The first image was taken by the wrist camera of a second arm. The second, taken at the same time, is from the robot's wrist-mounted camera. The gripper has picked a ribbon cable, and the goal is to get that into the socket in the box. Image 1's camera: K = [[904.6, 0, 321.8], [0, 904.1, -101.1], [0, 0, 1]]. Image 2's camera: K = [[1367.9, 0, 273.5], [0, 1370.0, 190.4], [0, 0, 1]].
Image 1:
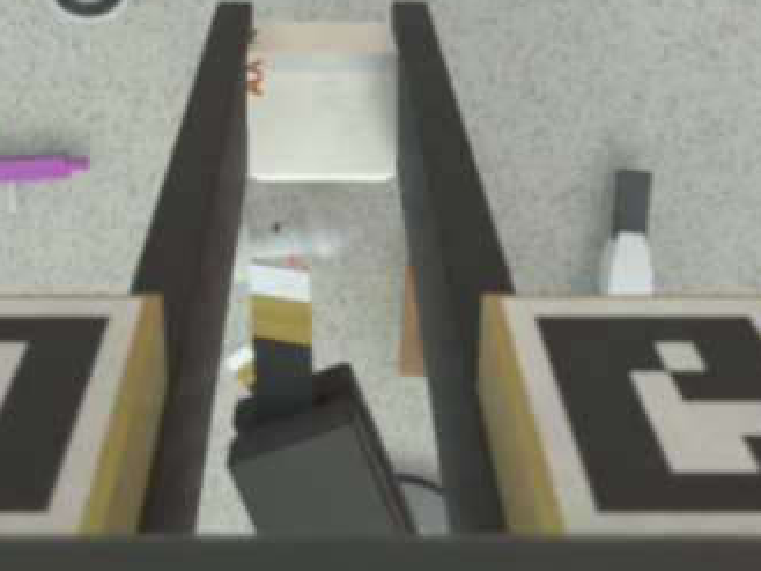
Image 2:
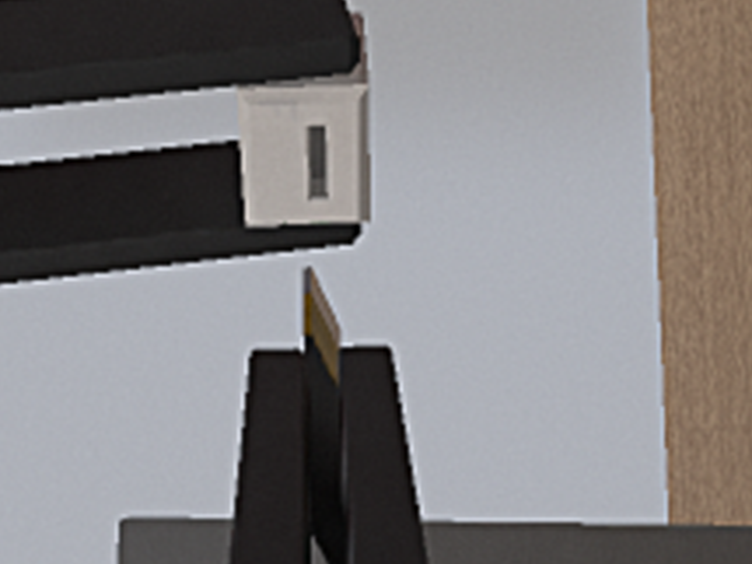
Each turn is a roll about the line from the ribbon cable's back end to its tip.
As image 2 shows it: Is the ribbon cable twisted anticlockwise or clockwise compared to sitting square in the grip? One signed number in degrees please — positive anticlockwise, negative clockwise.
19

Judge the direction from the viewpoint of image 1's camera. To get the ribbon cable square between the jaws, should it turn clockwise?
No
